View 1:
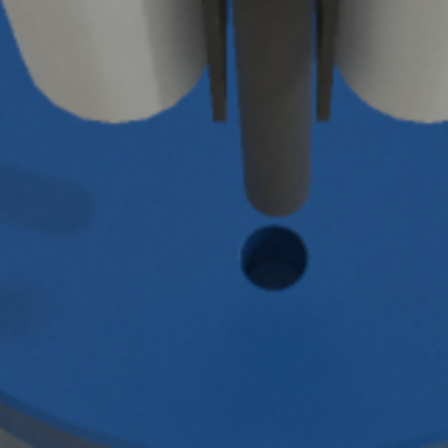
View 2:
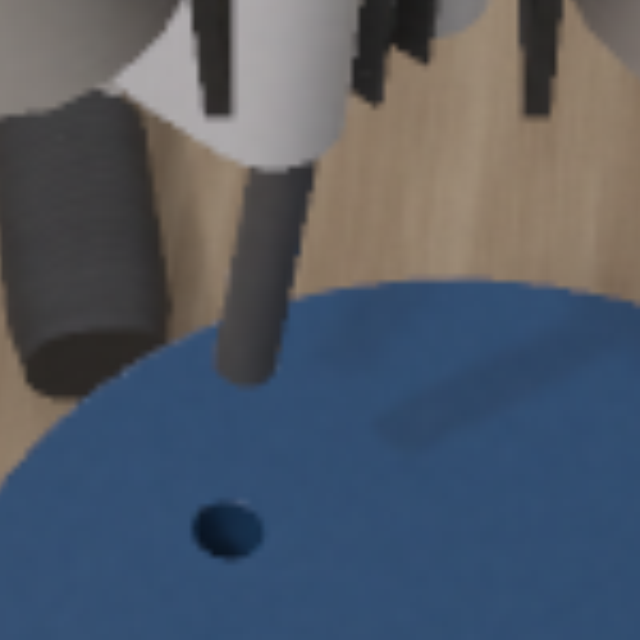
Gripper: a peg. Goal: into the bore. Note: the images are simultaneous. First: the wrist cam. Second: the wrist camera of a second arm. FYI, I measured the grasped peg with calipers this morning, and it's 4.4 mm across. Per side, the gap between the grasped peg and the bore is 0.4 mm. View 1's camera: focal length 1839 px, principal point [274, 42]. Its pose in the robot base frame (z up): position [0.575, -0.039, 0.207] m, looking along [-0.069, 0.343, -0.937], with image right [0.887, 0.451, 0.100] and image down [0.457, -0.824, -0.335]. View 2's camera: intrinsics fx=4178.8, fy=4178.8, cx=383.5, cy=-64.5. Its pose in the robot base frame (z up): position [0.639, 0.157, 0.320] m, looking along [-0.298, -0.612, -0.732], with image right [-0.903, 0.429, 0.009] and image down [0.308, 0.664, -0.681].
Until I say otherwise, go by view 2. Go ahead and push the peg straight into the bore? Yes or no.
No. Shift the peg 1 mm right. Then slide it straight in.
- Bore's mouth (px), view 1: [273, 257]
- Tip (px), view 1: [277, 185]
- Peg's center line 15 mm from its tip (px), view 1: [275, 99]
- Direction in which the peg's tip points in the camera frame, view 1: [0.01, 0.42, 0.91]
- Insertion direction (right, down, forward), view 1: [0.00, 0.39, 0.92]
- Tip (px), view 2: [245, 362]
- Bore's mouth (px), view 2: [229, 529]
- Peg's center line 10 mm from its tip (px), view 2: [262, 269]
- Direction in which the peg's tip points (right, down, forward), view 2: [-0.14, 0.70, 0.70]
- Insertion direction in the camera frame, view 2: [-0.11, 0.71, 0.69]
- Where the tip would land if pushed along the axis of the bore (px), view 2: [221, 528]
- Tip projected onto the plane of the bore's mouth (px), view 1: [277, 263]
